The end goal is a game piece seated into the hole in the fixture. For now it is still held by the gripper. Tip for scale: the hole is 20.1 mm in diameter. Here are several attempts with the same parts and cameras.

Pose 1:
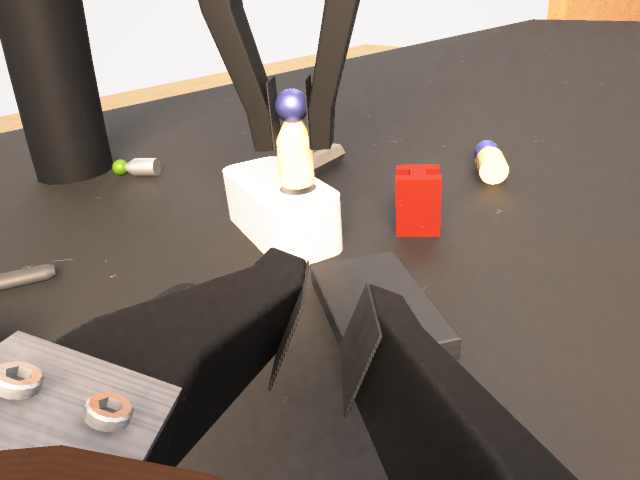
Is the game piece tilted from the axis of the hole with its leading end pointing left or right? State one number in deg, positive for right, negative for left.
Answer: -1.4
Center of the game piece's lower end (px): (297, 182)

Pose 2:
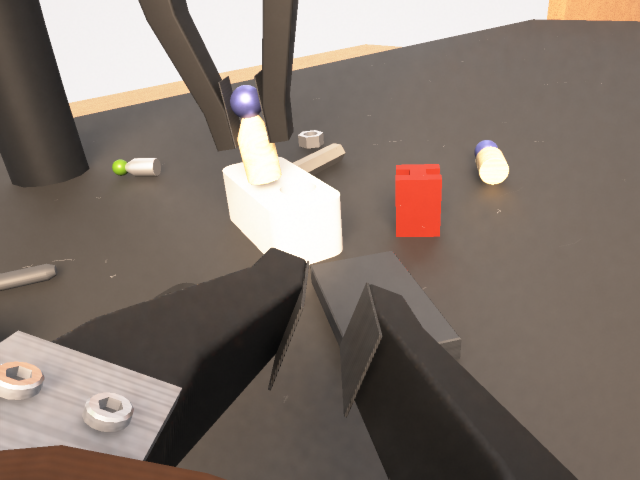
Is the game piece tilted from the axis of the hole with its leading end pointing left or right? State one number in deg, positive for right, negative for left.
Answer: 6.0
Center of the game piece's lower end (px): (265, 178)

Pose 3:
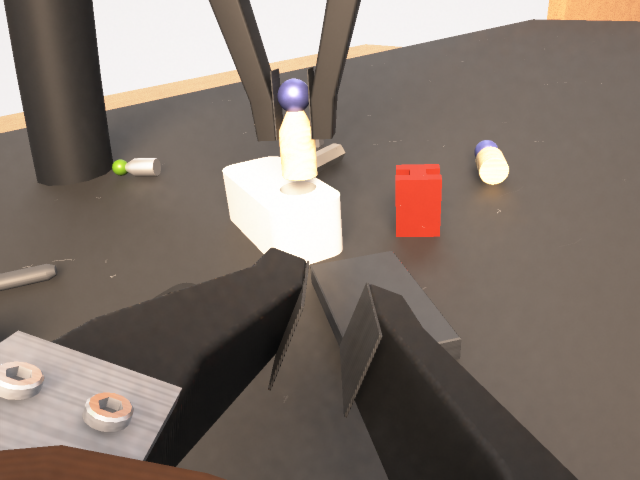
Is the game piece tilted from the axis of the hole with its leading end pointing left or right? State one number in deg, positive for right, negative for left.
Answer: -1.2
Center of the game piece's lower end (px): (299, 176)

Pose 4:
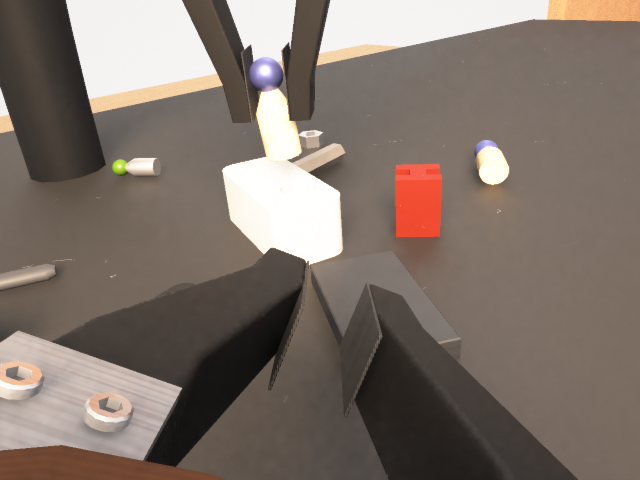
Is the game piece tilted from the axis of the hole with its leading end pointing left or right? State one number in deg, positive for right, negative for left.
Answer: 6.6
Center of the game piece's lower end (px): (284, 155)

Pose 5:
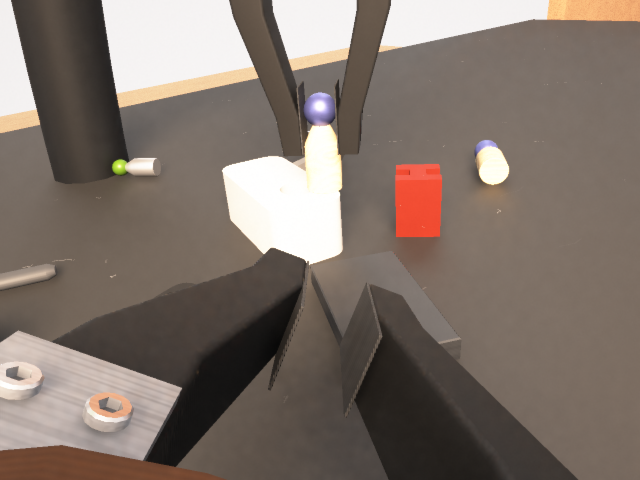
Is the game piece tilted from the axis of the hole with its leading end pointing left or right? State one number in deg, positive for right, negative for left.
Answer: -0.8
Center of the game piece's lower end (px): (324, 187)
